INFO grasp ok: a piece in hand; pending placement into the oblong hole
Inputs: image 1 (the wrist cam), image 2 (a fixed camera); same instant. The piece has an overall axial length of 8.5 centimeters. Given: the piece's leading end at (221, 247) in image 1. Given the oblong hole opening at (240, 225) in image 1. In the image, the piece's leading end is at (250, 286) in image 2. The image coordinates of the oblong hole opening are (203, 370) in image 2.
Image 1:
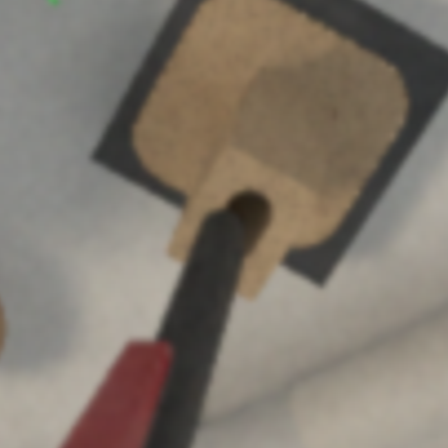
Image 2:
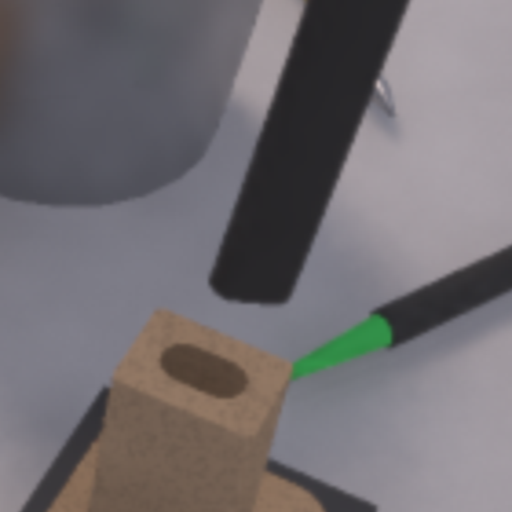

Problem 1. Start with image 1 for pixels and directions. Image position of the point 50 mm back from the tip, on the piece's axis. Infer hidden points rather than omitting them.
(175, 384)

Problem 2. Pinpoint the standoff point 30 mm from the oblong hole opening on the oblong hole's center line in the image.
(214, 305)

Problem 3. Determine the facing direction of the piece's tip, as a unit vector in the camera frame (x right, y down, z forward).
[0.02, -0.33, 0.94]

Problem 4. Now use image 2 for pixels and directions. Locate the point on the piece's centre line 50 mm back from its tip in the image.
(348, 26)

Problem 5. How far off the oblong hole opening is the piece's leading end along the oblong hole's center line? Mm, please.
18.2 mm

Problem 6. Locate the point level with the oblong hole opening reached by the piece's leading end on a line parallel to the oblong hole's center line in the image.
(230, 368)

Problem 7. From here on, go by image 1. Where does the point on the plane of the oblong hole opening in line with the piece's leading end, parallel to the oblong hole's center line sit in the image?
(237, 202)

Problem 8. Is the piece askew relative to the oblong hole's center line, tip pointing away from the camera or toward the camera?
away

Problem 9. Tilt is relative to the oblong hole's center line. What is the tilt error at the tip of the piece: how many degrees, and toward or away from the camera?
5° away from the camera

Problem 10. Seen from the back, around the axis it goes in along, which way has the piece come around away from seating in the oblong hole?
Counterclockwise

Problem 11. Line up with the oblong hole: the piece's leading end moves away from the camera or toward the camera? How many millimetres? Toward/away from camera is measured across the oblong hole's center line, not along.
away, 3.8 mm

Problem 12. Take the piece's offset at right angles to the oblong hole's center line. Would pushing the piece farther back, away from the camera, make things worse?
No

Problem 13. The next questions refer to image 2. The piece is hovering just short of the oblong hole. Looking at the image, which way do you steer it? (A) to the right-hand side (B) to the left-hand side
B
